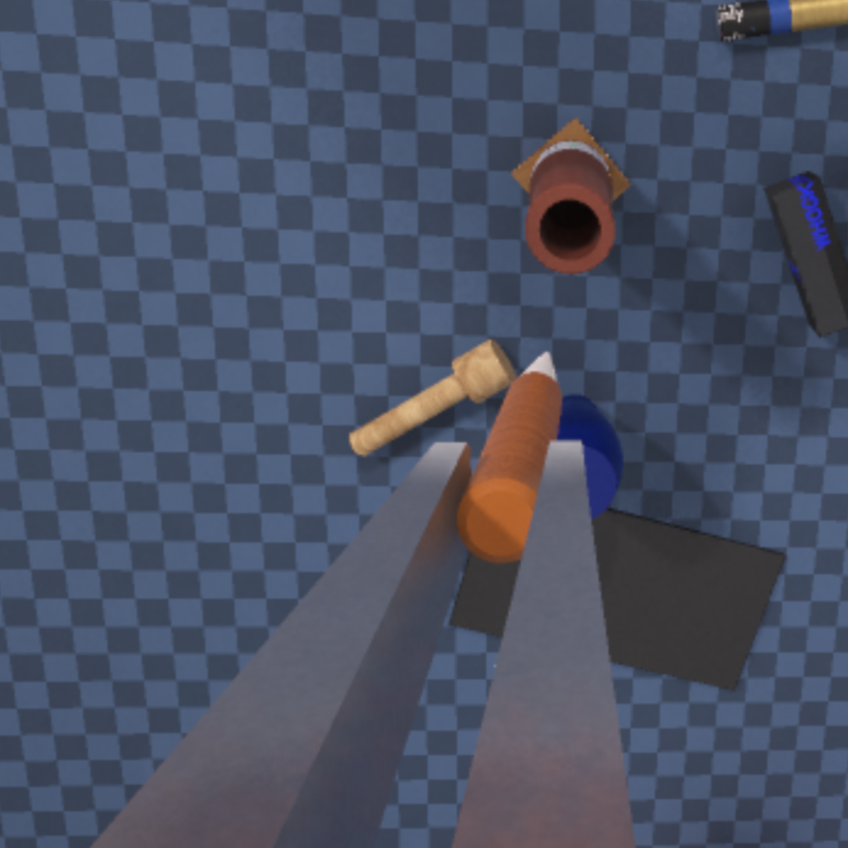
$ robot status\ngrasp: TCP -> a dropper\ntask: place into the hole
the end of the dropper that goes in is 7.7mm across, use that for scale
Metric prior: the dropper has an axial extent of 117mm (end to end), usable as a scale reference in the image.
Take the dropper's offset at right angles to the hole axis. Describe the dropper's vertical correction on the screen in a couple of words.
Move it up

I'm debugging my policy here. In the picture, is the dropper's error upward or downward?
Downward

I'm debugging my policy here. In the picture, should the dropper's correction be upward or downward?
Upward

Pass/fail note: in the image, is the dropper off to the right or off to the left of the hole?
Off to the left

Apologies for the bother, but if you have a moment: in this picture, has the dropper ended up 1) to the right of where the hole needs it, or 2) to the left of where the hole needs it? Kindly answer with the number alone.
2

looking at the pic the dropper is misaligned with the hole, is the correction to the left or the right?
to the right

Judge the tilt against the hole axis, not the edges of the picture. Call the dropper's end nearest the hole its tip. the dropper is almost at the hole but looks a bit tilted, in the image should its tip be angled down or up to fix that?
its tip should be angled up.
